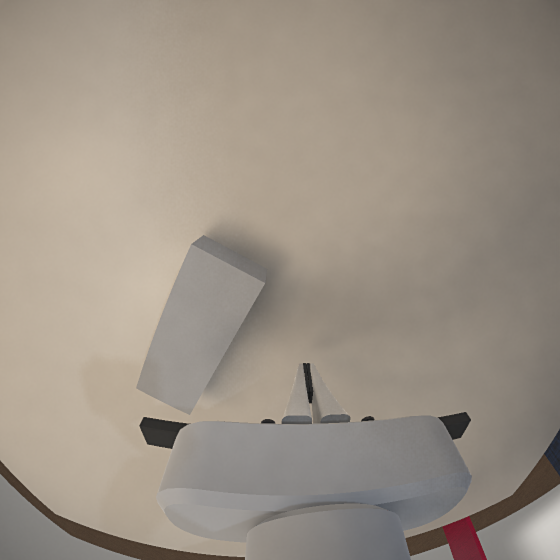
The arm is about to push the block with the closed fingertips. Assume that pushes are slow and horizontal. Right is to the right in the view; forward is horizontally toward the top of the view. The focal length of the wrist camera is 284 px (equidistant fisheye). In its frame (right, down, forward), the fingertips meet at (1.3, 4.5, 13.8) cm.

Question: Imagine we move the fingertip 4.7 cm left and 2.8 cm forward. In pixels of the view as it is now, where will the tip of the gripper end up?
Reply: (207, 319)

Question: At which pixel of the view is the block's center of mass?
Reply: (193, 335)

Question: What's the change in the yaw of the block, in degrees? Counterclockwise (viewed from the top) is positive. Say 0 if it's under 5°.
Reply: 20

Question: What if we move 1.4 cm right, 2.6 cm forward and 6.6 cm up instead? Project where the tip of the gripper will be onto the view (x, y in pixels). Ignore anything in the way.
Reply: (377, 436)
